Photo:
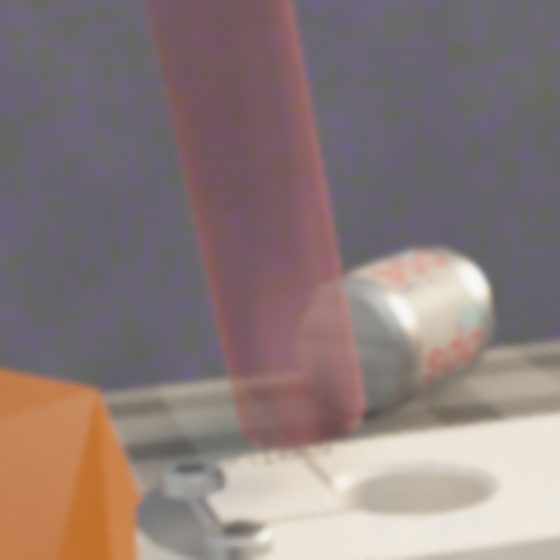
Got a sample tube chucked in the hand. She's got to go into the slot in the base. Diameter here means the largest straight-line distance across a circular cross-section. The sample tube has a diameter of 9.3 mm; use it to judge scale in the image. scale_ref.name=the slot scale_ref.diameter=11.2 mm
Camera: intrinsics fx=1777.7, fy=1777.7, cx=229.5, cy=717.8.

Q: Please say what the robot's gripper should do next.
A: Swing the sample tube's top 8° right and 7° farther from the camera, pivoting on its bottom. Shift the sample tube 8 mm right and 6 mm closer to the camera. Then slide it straight in.
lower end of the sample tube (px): [305, 426]
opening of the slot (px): [413, 487]
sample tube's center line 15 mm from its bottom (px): [265, 231]
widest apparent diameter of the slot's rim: 155 px
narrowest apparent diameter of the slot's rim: 50 px
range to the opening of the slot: 12.9 cm
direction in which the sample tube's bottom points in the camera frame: [0.21, 0.83, 0.52]
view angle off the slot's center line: 71°
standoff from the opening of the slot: 3 mm
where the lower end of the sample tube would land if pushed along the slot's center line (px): [307, 465]
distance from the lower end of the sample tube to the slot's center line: 10 mm
